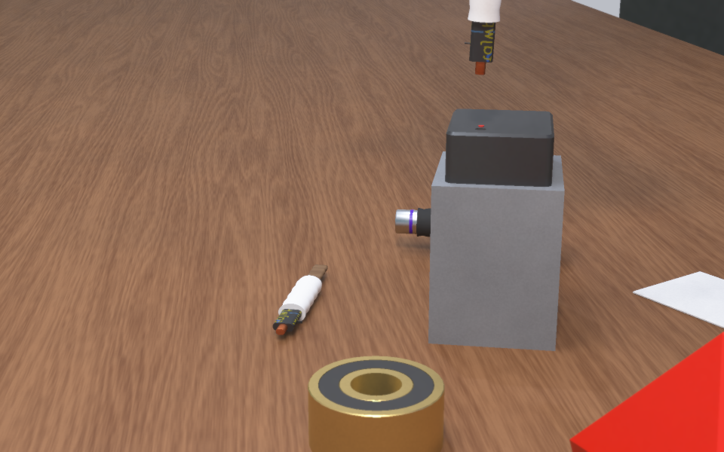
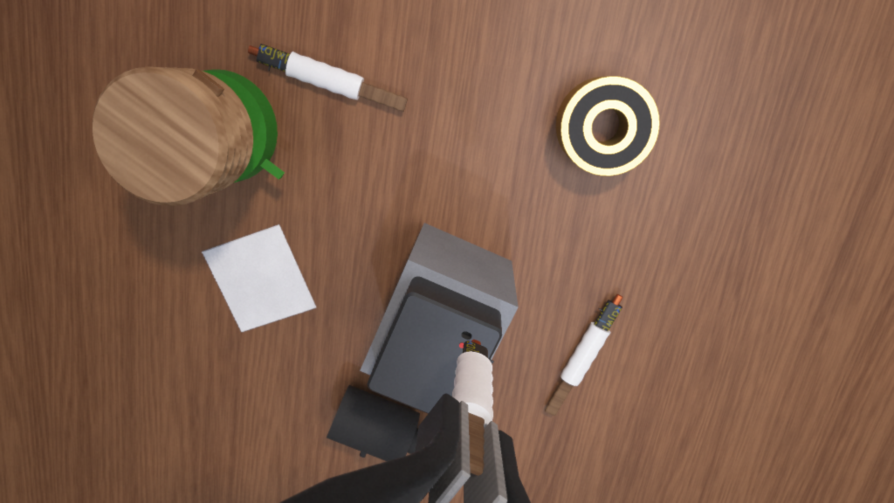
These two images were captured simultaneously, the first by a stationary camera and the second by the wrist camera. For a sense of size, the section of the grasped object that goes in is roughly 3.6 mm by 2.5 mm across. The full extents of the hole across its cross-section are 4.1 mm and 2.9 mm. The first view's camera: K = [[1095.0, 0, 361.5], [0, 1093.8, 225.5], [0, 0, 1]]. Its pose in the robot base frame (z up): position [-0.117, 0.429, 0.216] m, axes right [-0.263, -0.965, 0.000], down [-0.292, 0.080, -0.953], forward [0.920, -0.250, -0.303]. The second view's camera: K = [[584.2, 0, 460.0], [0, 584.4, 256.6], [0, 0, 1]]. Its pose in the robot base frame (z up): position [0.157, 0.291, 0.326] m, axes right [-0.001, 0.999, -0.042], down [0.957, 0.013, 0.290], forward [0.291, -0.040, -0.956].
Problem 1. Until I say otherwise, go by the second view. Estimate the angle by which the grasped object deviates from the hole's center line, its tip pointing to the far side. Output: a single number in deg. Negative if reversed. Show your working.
If it were straight, the grasped object would be seen about 25° from end-on
It's seen about 20° from end-on
Its back end leans 25 - 20 = 5° to the near side, so its tip points to the far side
So: +5

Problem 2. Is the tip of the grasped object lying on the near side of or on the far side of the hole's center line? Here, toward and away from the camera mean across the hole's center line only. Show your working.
The second view: tip at [475, 343], hole at [466, 335]
The first view: tip at [480, 74], hole at [480, 129]
Let g be the gap along the axis, d the offset away from the second view's camera, and s the offset to the right in the second view
s ≈ 3.4 mm
In the second view it looks 2.3 mm out along the axis: 0.42 g + 0.91 d - 0.02 s = 2.3
In the first view it looks 19.2 mm out along the axis: 0.98 g + 0.2 d - 0.07 s = 19.2
Solving: g = 21.3 mm, d = -7.2 mm
So: near side

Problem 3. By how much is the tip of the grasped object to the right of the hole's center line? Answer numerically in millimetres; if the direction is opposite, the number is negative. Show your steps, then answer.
Tip at [475, 343], hole at [466, 335]
Gap along the axis ≈ 21.4 mm
Pushed straight in, it lands at [476, 317]
Its miss has a component of 9.3 px right
Scale that way ≈ 2.74 px/mm
Offset = 9.3 / 2.74 = 3.4 mm
So: +3.4
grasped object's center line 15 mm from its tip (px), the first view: [483, 31]
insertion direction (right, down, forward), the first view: [0.00, 0.95, 0.30]
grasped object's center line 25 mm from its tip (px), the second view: [474, 373]
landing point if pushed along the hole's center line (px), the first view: [478, 133]
